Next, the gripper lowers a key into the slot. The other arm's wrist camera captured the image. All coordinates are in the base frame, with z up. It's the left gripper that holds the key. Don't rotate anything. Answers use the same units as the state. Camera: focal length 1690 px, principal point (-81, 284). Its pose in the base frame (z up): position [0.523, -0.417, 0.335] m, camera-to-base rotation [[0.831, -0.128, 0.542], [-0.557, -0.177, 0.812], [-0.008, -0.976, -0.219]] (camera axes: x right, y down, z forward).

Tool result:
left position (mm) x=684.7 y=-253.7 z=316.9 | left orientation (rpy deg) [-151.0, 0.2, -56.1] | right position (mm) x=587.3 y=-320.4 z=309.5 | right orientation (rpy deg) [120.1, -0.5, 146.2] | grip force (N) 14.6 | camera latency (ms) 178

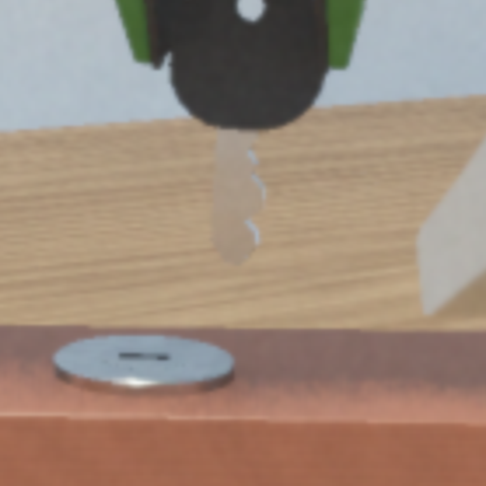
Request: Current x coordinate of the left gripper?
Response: 684.7 mm

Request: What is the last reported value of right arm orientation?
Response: [120.1, -0.5, 146.2]
